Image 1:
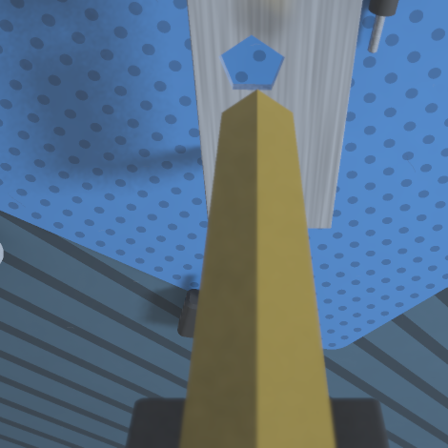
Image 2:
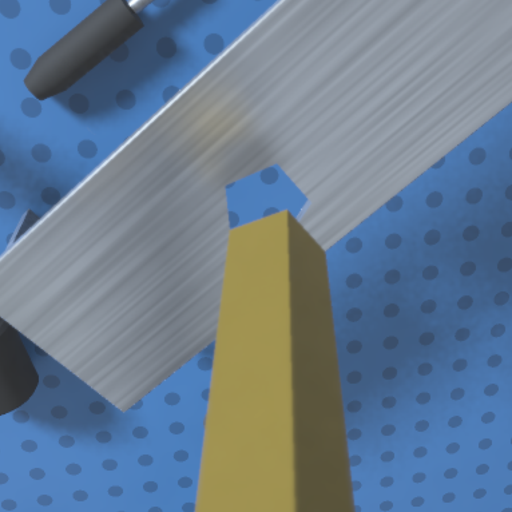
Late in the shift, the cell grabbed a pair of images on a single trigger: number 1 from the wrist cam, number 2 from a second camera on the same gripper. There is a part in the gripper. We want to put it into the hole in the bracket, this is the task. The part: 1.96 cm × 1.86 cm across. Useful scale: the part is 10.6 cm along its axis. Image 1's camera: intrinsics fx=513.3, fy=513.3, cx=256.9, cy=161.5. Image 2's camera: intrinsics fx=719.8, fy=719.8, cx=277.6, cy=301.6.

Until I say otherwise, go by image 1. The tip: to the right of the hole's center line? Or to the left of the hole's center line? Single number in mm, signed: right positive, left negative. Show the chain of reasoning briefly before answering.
Tip at x=257, y=121, hole at x=251, y=66
Gap along the axis ≈ 29.3 mm
Pushed straight in, it lands at x=259, y=66
Its miss has a component of 7.7 px right
Scale that way ≈ 3.1 px/mm
Offset = 7.7 / 3.1 = 2.5 mm
So: 2.5
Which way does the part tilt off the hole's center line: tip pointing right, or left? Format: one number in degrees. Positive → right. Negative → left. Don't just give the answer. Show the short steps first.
Tip at x=257, y=121
50 mm back along its center line: x=257, y=241
If it were straight, that would be at x=251, y=265
The difference has a component of 4.1 px right
At about 4.94 px/mm, that's 4.1 / 4.94 = 0.8 mm
Its rear end leans asin(0.8 / 50) = 1° that way, so its tip points left
So: -1
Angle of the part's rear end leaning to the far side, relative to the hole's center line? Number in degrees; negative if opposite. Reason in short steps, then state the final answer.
Tip at x=257, y=121
50 mm back along its center line: x=257, y=241
If it were straight, that would be at x=251, y=265
The difference has a component of 22.5 px to the near side
At about 3.14 px/mm, that's 22.5 / 3.14 = 7.2 mm
Its rear end leans asin(7.2 / 50) = 8° that way, so its tip points to the far side
So: -8
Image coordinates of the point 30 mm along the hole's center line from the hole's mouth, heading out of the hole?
x=248, y=122
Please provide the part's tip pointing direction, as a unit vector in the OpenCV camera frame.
[0.00, -0.54, 0.84]
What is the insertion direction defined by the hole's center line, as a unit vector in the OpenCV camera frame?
[0.02, -0.66, 0.75]
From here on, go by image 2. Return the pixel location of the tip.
x=274, y=251
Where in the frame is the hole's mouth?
x=265, y=207
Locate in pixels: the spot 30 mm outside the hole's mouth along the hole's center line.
x=281, y=261
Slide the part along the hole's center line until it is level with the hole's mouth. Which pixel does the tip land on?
x=259, y=200
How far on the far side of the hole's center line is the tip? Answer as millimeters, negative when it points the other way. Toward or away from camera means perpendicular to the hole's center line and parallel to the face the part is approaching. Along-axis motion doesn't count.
-2.3
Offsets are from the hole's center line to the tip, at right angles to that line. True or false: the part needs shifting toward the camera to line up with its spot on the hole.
False
